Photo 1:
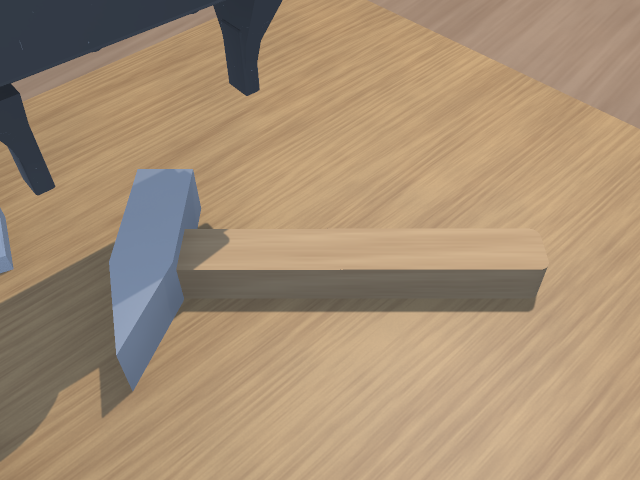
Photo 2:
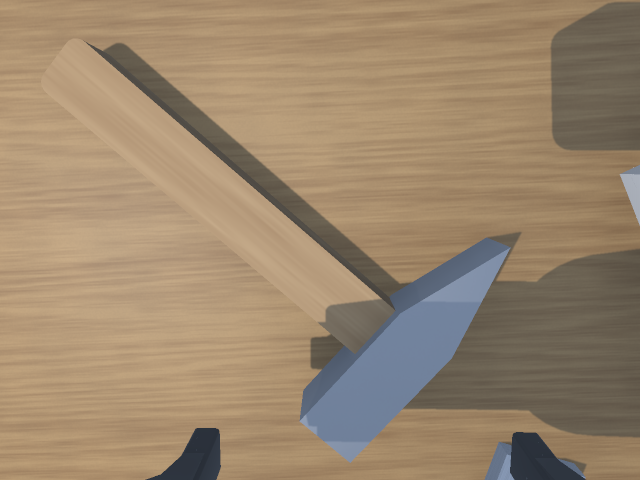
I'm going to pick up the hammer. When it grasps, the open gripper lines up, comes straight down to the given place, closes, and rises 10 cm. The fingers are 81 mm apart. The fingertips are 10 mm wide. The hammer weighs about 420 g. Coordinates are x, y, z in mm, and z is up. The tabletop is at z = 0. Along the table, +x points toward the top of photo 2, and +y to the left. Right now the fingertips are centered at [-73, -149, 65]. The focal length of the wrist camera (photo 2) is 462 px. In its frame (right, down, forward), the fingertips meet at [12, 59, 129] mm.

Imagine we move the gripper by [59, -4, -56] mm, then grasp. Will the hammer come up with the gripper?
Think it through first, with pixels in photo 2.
Open fingertips: [260, 220] and [473, 221]
Their height above the table: 9 mm
Way in: a finger hits the hammer at [255, 208].
Answer: No
